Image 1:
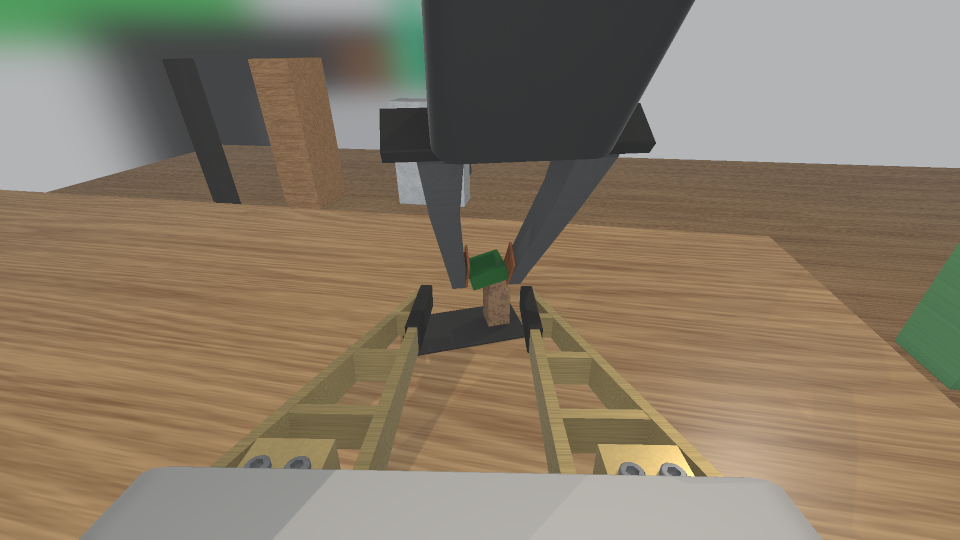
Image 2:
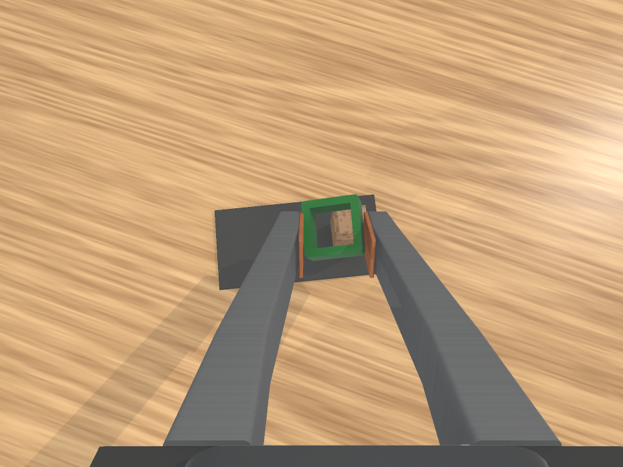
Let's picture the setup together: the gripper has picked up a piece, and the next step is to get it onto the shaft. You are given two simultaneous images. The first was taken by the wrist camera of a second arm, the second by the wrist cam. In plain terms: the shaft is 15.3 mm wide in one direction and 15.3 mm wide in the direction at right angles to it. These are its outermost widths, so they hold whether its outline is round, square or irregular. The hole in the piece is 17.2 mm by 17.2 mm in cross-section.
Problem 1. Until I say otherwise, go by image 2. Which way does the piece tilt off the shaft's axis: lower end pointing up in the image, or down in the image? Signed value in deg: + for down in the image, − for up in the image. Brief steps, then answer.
Lower end at (336, 230)
10 mm back along its center line: (331, 225)
If it were straight, that would be at (337, 225)
The difference has a component of 0.2 px down in the image
At about 2.39 px/mm, that's 0.2 / 2.39 = 0.1 mm
Its tail end leans asin(0.1 / 10) = 1° that way, so its lower end points up in the image
Final answer: -1
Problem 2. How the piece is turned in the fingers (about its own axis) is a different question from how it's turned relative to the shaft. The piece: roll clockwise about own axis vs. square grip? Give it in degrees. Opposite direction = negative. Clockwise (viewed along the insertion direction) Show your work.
Across its lower end, its midline runs from (309, 234) to (363, 227)
Square in the fingers, that would run from (309, 232) to (363, 229)
So it's rolled about 4° counterclockwise
Final answer: -4
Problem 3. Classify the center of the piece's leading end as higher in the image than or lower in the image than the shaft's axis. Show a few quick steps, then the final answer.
Lower end at (336, 230), shaft at (351, 221)
Gap along the axis ≈ 10.2 mm
Pushed straight on, it lands at (335, 235)
Its miss has a component of 14.3 px down in the image
Scale that way ≈ 2.17 px/mm
Offset = 14.3 / 2.17 = 6.6 mm
Final answer: lower
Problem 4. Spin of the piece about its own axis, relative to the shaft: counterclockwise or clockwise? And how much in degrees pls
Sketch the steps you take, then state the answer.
Across its lower end, its midline runs from (309, 234) to (363, 227)
Matched to the shaft, that would run from (309, 235) to (363, 226)
So it's rolled about 2° clockwise
Final answer: 2 degrees clockwise
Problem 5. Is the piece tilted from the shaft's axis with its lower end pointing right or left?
right
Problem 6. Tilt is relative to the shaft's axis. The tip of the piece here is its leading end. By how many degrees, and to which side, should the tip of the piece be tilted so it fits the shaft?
14° to the left
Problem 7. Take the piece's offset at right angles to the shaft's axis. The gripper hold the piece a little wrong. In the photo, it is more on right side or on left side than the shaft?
Left side
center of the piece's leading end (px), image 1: (487, 275)
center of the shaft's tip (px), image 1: (496, 283)
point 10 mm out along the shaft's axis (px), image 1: (496, 270)
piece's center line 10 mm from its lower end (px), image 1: (483, 263)
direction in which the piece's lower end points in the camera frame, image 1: [0.24, 0.82, 0.51]
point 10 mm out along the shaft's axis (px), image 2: (352, 215)
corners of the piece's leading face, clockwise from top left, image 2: (307, 207), (361, 200), (366, 255), (310, 261)
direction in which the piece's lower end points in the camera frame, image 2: [0.24, 0.20, 0.95]
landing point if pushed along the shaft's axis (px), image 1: (487, 289)
